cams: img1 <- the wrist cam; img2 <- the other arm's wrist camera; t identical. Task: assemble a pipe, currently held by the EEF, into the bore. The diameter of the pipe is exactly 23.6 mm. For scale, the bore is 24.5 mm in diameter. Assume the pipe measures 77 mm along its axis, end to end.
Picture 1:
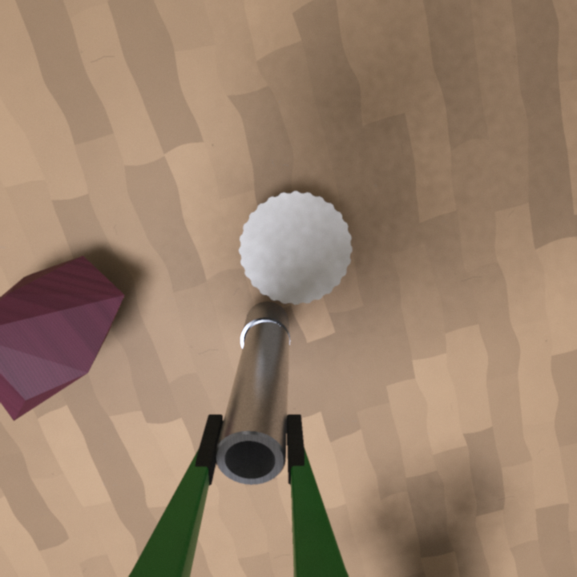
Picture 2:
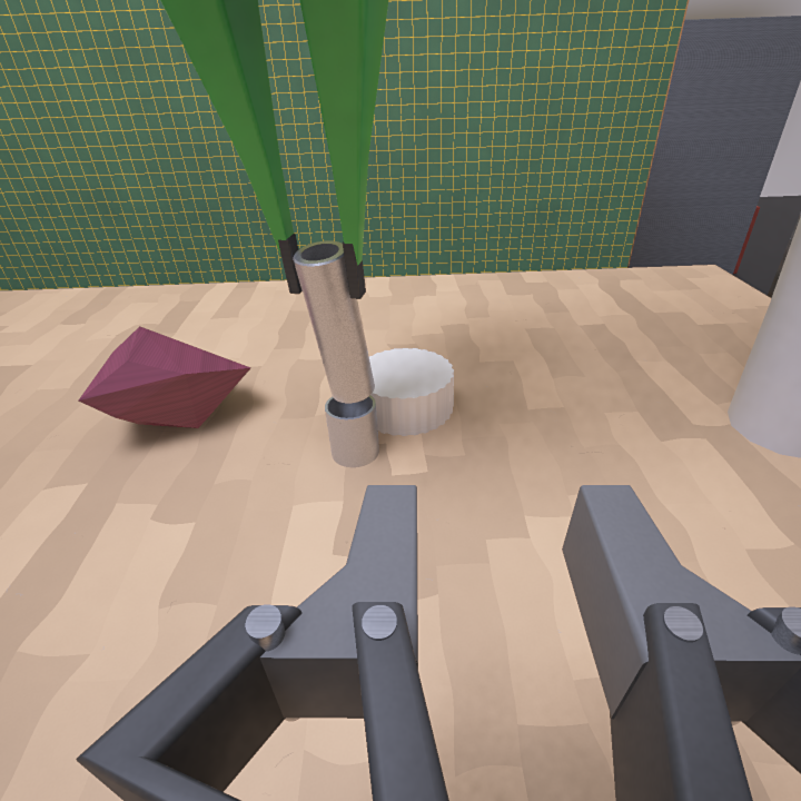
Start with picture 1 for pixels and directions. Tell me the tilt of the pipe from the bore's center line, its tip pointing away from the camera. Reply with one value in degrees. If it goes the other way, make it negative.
-9

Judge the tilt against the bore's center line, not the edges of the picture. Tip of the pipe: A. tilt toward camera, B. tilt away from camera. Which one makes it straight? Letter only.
B

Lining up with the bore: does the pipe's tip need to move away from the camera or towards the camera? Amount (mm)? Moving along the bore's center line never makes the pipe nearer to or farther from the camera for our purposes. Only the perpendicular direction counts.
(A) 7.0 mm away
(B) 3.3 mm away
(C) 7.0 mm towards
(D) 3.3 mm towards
B

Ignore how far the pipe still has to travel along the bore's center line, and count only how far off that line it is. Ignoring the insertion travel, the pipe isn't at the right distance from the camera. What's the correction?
Move it farther from the camera.

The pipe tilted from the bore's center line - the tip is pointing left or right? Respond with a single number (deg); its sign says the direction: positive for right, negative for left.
+2

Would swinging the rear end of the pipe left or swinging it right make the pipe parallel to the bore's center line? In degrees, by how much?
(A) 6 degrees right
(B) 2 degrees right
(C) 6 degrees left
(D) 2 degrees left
B

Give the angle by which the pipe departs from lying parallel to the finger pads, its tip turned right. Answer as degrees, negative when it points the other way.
+3
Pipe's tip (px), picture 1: [267, 341]
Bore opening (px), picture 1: [265, 341]
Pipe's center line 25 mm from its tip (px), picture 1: [263, 368]
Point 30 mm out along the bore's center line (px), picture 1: [263, 364]
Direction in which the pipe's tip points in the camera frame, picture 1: [0.01, -0.37, 0.93]
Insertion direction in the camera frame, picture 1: [-0.04, -0.23, 0.97]
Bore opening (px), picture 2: [350, 404]
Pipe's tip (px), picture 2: [353, 388]
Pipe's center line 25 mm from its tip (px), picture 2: [343, 350]
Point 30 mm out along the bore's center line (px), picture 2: [344, 355]
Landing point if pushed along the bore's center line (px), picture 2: [354, 401]
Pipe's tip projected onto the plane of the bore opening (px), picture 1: [267, 335]
